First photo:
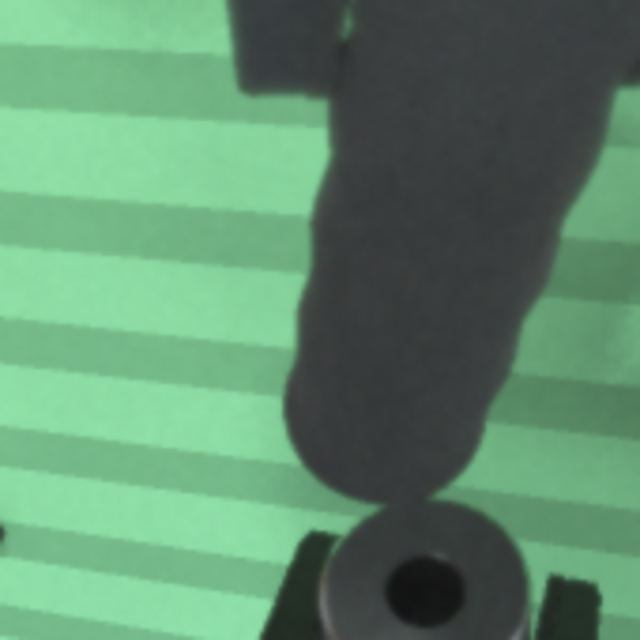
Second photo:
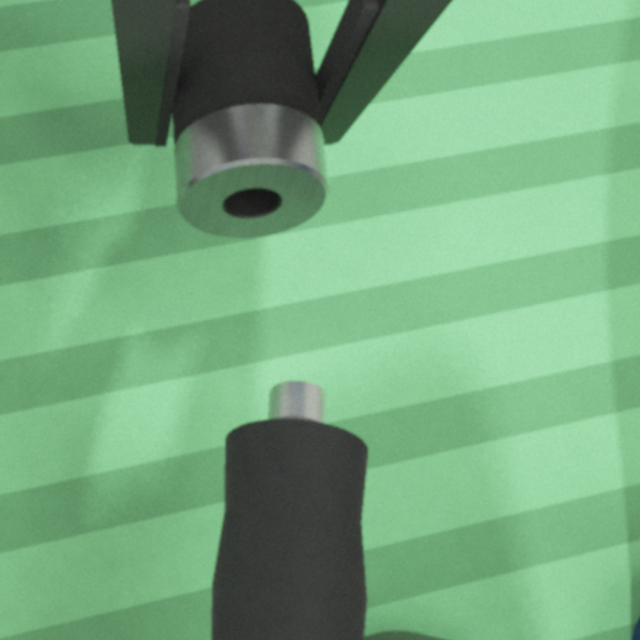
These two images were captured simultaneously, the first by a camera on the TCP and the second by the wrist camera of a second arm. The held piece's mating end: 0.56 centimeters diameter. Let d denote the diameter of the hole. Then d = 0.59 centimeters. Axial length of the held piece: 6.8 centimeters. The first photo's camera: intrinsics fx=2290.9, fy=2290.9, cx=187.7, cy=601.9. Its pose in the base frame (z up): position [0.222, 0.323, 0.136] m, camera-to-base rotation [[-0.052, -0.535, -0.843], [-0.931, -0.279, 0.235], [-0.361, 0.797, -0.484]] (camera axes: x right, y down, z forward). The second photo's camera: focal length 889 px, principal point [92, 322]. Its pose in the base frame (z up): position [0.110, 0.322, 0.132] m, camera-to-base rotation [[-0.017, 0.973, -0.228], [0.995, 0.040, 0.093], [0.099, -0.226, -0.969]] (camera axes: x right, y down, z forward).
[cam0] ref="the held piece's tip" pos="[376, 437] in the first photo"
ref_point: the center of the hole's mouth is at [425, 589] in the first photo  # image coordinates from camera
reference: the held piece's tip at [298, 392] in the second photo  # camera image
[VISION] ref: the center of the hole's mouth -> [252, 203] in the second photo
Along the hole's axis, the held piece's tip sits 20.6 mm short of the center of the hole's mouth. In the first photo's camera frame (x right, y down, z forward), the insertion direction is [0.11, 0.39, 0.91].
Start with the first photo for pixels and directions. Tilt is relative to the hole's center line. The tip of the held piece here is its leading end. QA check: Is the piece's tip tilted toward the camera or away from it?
The tip is tilted 8° away from the camera.
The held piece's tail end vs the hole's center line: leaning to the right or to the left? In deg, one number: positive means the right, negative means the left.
7
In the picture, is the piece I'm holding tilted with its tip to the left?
Yes
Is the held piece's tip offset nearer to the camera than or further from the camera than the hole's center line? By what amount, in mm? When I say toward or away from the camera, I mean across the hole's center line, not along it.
Further, 2.7 mm
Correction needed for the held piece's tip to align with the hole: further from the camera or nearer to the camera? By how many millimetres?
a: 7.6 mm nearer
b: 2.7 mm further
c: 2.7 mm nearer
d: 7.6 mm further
c
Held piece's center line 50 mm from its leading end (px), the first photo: [474, 87]
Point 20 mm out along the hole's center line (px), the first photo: [420, 473]
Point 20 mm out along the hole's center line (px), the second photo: [266, 381]
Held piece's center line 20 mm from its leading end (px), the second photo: [287, 596]
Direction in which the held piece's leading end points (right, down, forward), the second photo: [0.16, -0.86, 0.48]
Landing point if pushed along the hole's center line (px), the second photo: [280, 212]
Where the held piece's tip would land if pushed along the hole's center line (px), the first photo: [386, 560]
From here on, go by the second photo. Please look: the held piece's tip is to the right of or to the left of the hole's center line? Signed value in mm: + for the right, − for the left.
2.9
